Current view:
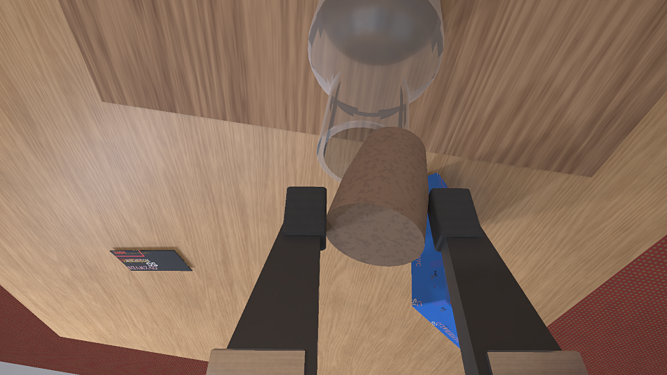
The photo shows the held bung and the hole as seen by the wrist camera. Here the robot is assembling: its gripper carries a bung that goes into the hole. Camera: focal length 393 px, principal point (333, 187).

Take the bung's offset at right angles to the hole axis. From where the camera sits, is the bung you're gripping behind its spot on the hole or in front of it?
In front
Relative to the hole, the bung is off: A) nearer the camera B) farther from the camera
A
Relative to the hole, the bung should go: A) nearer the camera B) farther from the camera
B
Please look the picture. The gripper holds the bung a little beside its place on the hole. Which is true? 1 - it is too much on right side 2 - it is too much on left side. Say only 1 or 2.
1
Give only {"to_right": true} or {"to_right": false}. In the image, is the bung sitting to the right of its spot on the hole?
{"to_right": true}
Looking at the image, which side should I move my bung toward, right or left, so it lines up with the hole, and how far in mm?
Left, 9.3 mm
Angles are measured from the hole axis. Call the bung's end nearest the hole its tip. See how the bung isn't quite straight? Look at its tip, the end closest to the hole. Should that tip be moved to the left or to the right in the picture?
Left
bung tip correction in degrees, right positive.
-8
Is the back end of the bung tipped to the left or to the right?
left
